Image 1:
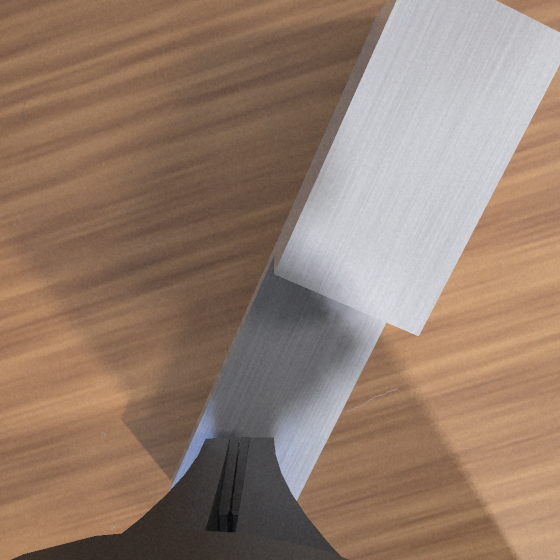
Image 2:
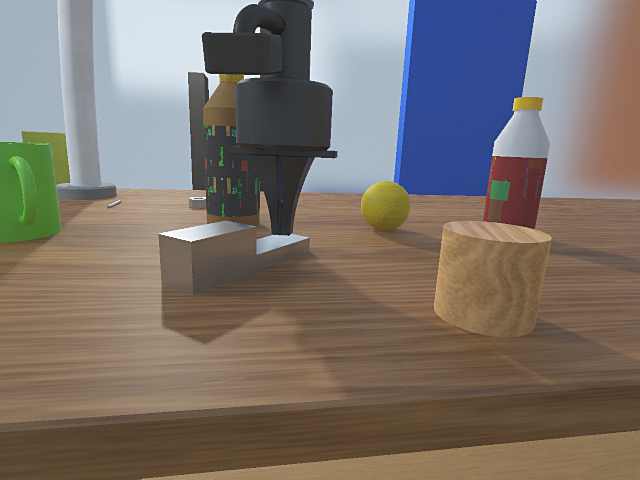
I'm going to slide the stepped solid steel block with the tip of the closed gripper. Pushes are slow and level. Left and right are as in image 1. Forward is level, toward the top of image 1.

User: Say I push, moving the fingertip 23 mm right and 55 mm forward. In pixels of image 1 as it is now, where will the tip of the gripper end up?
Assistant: (332, 246)

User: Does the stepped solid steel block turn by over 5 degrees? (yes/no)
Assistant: no
